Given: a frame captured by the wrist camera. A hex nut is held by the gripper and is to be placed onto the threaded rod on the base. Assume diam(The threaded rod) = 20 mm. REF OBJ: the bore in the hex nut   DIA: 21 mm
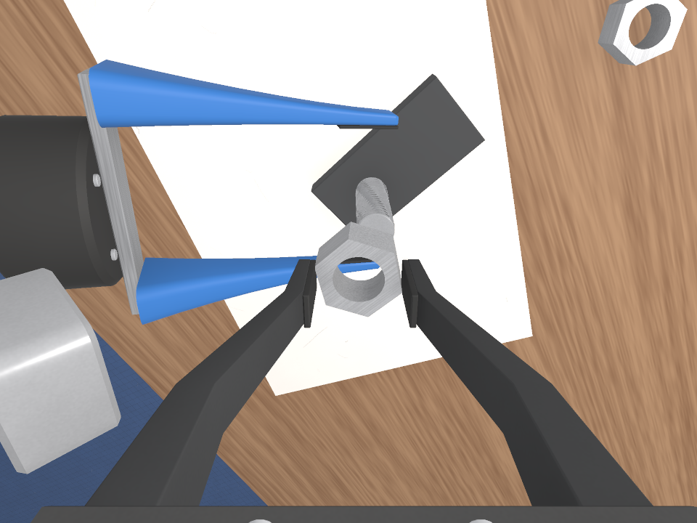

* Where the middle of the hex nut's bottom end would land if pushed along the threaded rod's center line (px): (359, 227)
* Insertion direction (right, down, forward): [0.00, -0.48, 0.88]
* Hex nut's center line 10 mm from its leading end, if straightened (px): (360, 271)
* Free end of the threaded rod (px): (375, 231)
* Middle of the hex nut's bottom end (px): (360, 259)
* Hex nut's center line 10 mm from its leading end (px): (359, 271)
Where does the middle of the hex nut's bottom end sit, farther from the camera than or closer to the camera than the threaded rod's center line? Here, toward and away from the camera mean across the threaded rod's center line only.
Closer
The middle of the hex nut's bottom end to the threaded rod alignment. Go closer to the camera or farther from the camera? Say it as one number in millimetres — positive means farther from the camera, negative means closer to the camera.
2.9
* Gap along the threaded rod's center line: 34.3 mm
